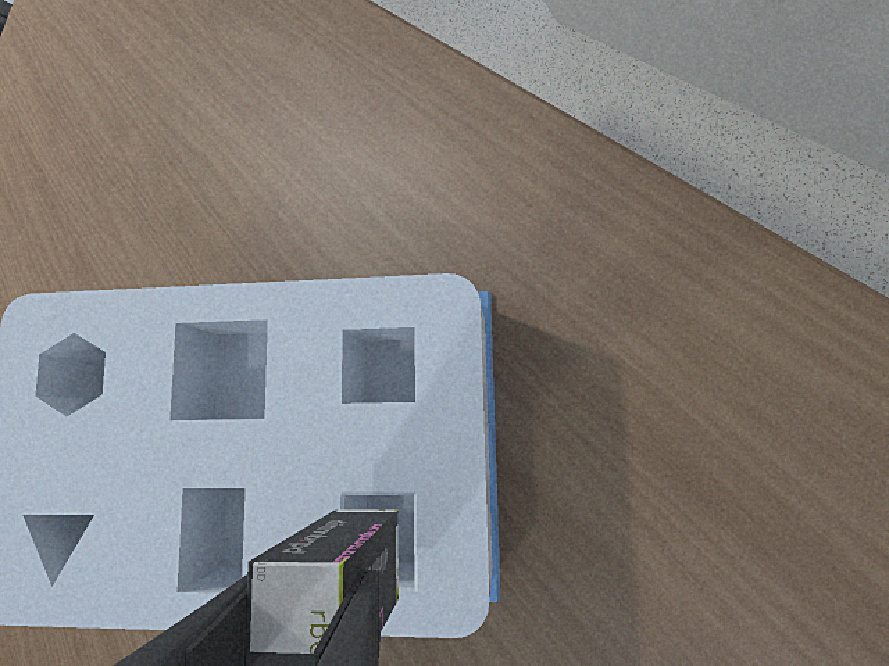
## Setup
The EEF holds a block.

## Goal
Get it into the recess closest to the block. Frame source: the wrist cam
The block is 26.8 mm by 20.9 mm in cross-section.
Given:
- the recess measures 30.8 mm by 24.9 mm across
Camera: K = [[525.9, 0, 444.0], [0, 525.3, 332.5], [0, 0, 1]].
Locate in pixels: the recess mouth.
(378, 541)
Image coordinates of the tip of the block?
(366, 553)
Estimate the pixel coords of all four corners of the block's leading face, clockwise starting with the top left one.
(336, 511), (396, 511), (396, 596), (335, 595)
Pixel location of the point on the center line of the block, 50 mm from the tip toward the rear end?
(309, 613)
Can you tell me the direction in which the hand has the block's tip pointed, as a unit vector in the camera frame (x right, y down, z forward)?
[0.11, 0.14, 0.98]
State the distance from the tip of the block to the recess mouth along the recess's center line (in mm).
16 mm
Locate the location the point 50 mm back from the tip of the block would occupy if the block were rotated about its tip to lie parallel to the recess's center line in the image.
(308, 613)
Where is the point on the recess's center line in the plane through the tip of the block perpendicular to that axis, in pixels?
(366, 553)
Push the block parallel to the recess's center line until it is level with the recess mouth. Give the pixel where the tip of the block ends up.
(378, 541)
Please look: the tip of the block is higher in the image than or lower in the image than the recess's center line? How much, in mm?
0 mm
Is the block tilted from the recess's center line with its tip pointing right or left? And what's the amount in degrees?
Left, 0.4°
